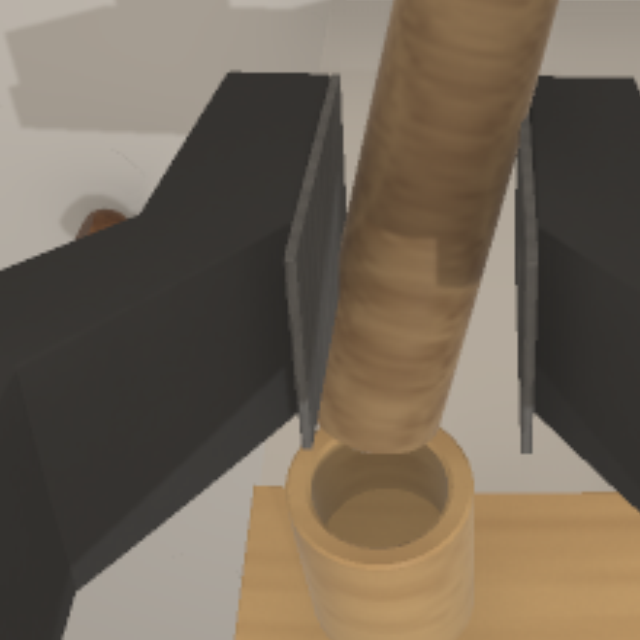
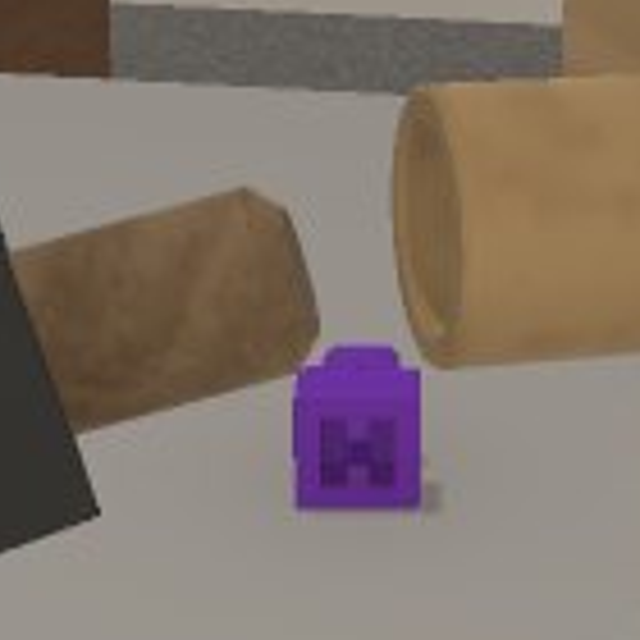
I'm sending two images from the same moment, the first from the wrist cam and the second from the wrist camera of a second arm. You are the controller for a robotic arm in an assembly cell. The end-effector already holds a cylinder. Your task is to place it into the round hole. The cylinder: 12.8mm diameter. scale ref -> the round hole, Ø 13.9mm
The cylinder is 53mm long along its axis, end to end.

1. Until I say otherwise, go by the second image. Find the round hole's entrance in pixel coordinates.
(425, 228)

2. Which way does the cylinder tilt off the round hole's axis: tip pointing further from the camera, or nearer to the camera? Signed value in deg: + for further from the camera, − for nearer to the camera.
-17

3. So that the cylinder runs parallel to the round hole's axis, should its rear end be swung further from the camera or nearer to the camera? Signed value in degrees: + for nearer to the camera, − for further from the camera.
17

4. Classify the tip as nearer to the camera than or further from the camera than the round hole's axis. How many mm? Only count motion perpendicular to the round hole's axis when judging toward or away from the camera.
0 mm

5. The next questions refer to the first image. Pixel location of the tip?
(371, 423)

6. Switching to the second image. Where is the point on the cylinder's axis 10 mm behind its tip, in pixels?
(154, 312)

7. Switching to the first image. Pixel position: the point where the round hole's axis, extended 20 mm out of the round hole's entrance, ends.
(365, 377)

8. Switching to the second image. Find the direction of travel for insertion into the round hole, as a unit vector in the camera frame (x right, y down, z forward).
[0.94, -0.07, 0.32]

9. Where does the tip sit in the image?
(301, 271)

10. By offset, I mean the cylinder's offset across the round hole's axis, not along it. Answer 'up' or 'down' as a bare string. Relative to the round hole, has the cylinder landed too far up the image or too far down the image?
down

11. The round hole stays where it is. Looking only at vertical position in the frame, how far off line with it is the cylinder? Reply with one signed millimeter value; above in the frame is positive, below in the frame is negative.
-2 mm

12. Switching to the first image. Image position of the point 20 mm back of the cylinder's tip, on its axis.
(411, 259)

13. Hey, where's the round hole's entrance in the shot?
(379, 484)

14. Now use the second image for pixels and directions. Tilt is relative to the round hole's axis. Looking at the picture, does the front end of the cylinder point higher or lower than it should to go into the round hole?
higher

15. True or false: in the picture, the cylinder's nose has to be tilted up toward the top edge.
False

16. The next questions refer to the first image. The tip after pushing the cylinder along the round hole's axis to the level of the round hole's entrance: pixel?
(376, 465)

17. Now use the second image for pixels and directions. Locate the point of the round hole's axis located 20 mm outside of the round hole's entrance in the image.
(122, 248)

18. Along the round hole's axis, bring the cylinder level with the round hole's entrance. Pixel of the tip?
(426, 262)
